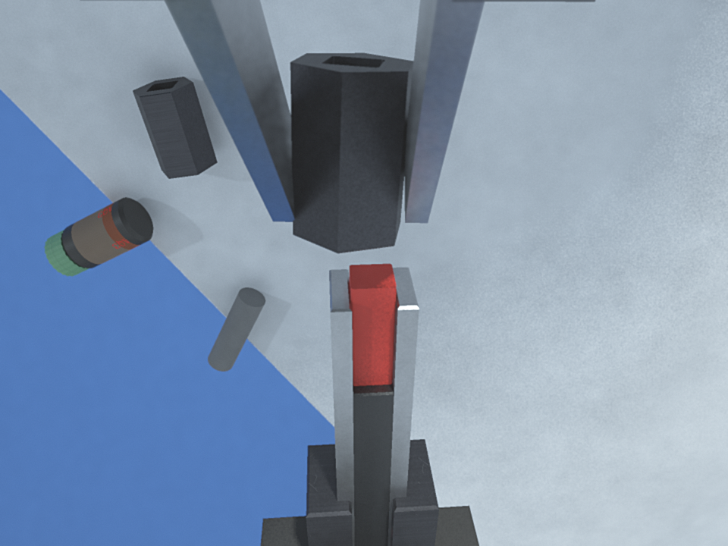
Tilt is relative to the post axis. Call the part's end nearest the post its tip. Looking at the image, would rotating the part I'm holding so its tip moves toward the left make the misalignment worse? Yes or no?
Yes
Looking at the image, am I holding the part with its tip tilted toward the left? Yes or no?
Yes
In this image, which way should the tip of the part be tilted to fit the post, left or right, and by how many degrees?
Right, 3 degrees
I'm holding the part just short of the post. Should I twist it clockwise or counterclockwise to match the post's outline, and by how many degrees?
Counterclockwise, 13 degrees.
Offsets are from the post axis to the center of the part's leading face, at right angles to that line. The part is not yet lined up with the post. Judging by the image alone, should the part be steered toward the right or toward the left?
Toward the right
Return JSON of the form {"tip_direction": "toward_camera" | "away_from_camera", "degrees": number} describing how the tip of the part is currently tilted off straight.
{"tip_direction": "toward_camera", "degrees": 4}
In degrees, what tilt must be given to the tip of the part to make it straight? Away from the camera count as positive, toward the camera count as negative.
+4°
